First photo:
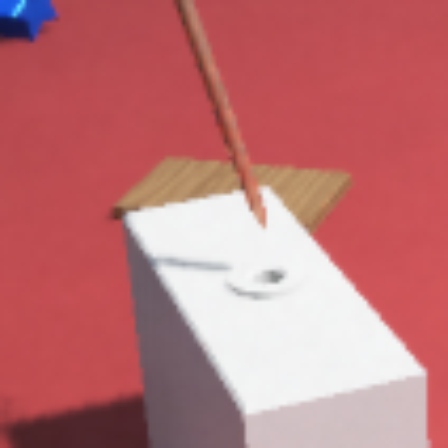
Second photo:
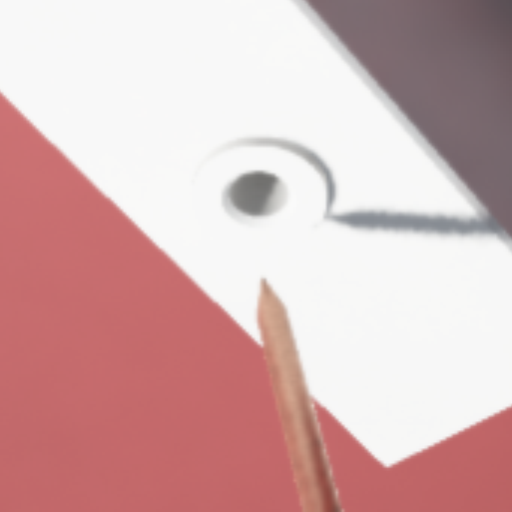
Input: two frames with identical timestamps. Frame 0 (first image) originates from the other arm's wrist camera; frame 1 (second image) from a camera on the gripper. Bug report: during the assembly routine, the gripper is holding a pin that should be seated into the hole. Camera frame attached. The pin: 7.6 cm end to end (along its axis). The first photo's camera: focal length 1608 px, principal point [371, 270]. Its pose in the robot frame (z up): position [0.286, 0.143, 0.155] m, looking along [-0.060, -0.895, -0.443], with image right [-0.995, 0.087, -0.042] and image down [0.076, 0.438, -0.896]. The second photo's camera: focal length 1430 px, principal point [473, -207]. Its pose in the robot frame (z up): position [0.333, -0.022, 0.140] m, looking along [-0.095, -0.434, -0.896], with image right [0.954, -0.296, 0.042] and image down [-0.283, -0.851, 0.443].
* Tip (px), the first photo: [265, 229]
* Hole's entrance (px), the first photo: [267, 274]
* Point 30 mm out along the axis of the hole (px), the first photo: [254, 115]
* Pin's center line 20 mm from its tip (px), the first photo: [227, 124]
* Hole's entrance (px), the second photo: [258, 199]
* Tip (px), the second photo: [262, 278]
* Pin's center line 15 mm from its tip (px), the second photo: [295, 404]
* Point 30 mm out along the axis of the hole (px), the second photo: [224, 458]
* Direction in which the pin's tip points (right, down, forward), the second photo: [-0.31, -0.45, 0.84]
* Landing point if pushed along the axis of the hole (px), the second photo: [268, 224]
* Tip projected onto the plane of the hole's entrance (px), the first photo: [268, 266]
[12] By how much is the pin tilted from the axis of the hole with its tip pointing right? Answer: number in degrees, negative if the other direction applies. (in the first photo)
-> 14
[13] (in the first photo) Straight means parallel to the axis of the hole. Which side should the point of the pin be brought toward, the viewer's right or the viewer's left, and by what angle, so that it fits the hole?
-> The viewer's left, 14°
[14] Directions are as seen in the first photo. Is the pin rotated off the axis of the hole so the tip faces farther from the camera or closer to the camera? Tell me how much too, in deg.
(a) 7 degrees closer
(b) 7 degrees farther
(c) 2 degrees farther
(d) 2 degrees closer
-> a
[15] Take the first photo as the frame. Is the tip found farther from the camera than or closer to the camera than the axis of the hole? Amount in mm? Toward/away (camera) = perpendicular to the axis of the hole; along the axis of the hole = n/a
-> 3.4 mm farther
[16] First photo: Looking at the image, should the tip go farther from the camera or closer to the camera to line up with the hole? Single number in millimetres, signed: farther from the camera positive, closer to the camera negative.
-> -3.4
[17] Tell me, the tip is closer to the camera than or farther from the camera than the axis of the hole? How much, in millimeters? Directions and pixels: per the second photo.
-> 3.2 mm farther
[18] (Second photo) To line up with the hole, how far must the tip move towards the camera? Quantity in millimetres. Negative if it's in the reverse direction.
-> 3.2
